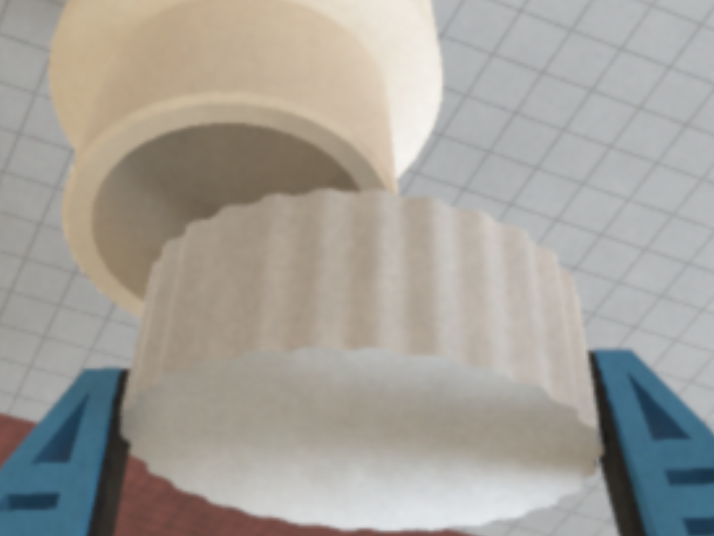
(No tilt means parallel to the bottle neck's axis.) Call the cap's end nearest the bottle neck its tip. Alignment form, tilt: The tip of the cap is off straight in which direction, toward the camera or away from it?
The tip is off straight by 13° toward the camera.
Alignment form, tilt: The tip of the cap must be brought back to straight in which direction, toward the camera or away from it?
The tip must be brought back 13° away from the camera.
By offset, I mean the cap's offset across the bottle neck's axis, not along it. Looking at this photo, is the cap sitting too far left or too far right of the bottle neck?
It's sitting too far right.
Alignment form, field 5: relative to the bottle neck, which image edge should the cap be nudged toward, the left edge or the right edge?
Left edge
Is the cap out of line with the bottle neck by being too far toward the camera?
Yes
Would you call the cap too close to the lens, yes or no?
Yes
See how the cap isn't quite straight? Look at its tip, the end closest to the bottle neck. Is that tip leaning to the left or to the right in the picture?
Right
